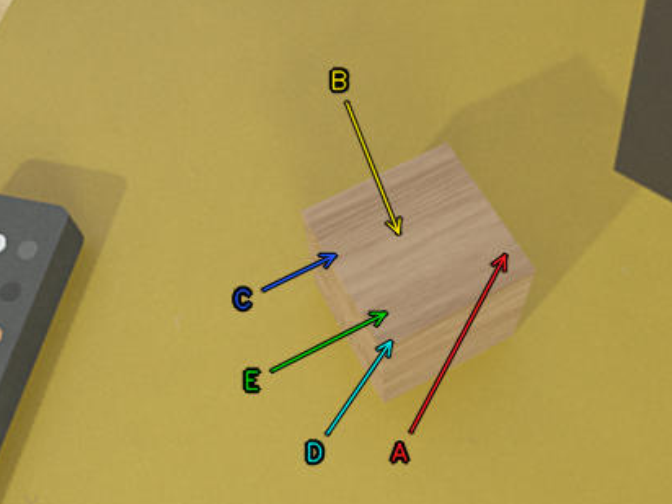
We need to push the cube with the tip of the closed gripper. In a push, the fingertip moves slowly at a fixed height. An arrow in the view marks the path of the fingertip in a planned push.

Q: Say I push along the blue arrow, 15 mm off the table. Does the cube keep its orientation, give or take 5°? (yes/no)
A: no
